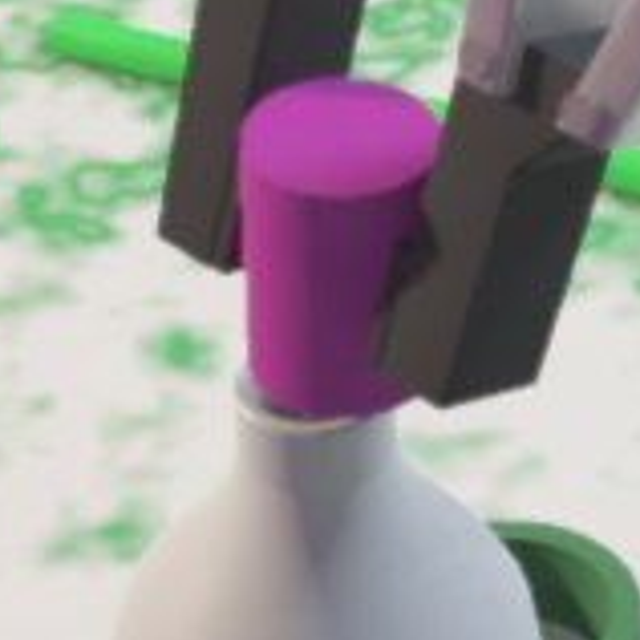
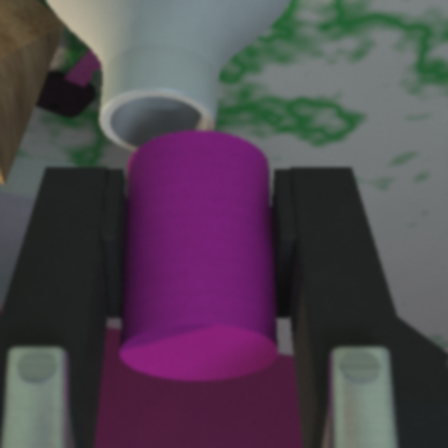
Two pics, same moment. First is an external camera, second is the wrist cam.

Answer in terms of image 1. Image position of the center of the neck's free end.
(313, 381)

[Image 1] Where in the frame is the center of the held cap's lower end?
(345, 357)

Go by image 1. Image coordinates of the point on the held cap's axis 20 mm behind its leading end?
(343, 217)

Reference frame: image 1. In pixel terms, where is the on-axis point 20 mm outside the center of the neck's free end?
(307, 242)

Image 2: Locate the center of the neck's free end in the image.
(158, 125)

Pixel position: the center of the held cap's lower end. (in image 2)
(198, 168)

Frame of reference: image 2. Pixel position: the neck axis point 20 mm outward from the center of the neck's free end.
(152, 233)

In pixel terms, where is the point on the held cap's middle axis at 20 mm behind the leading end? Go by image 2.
(198, 282)

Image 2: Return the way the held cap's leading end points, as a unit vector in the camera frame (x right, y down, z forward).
[0.00, -0.87, 0.50]

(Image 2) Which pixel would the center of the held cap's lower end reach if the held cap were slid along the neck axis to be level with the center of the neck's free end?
(199, 129)

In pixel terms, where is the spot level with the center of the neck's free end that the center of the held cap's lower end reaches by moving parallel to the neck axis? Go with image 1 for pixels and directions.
(347, 409)

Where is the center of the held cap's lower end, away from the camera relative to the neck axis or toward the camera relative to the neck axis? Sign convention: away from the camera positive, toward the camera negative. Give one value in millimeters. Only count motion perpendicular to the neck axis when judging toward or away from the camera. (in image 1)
-5.7

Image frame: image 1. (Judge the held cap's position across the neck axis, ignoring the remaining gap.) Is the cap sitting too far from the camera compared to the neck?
No

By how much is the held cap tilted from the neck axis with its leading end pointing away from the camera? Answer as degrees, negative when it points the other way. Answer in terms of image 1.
1.1

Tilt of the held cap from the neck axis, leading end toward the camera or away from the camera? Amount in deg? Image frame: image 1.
Away, 1.1 degrees

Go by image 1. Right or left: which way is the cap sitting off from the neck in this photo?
right

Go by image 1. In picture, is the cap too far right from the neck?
Yes

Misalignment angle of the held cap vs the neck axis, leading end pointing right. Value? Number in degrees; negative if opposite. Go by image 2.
-1.5
